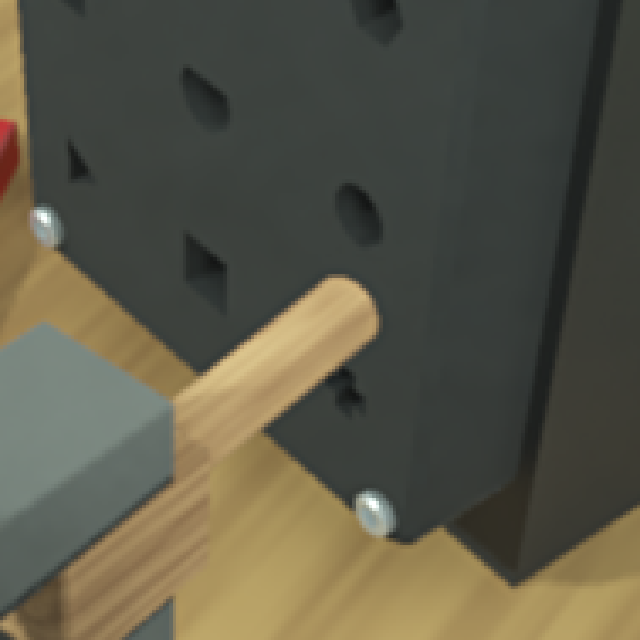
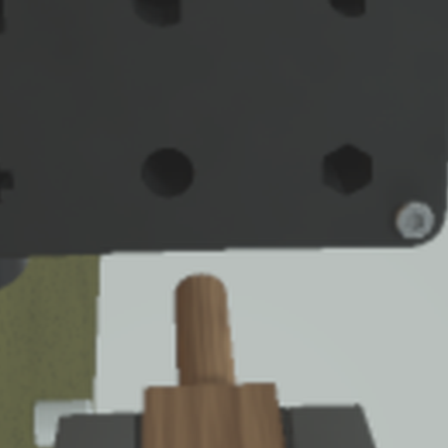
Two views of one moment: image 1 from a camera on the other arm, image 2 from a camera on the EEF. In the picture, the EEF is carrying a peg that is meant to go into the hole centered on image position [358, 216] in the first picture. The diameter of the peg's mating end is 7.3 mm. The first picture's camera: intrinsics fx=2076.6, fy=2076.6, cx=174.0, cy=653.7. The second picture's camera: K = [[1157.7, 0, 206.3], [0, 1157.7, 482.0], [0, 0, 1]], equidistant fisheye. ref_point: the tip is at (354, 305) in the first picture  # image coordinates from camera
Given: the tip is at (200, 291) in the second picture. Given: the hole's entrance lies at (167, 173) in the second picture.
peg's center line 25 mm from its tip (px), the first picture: (185, 439)
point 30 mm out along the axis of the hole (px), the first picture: (133, 340)
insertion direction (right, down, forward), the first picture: [0.79, -0.49, 0.38]
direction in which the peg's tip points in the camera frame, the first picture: [0.67, -0.58, 0.46]
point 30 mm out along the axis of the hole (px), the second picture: (166, 251)
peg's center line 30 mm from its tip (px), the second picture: (210, 433)
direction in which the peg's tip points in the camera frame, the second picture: [-0.04, -0.68, 0.73]
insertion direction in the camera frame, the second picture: [-0.03, -0.55, 0.83]
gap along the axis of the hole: 12.6 mm
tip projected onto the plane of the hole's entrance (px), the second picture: (198, 257)
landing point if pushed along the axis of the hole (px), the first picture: (447, 251)
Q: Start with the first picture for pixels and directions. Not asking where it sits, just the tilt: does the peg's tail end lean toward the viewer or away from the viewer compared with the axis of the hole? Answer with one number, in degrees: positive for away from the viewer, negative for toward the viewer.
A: -7
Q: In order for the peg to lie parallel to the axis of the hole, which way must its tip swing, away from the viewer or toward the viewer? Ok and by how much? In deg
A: toward, 7°
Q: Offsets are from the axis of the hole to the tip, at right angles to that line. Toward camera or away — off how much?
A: 11.6 mm toward the camera.
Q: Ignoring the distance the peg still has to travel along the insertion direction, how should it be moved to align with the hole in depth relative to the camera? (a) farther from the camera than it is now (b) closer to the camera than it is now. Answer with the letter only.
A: a
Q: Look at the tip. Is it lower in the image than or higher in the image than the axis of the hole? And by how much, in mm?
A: lower, 7.6 mm
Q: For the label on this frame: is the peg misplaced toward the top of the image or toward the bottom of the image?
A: Bottom
